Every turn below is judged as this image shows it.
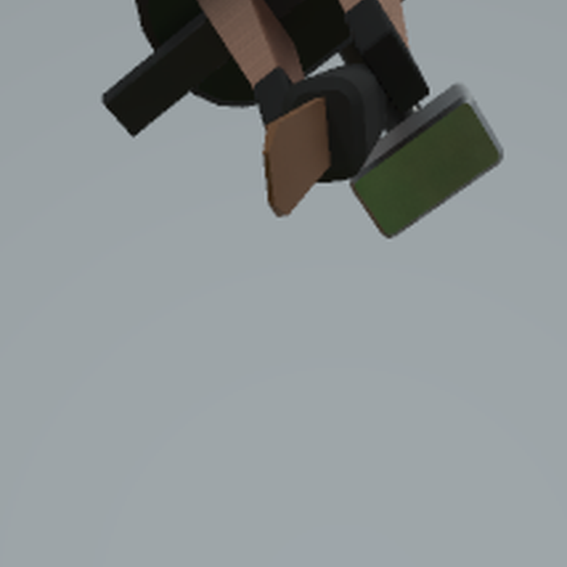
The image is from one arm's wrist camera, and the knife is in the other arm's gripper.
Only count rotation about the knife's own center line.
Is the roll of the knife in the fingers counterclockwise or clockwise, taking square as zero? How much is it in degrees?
30° clockwise
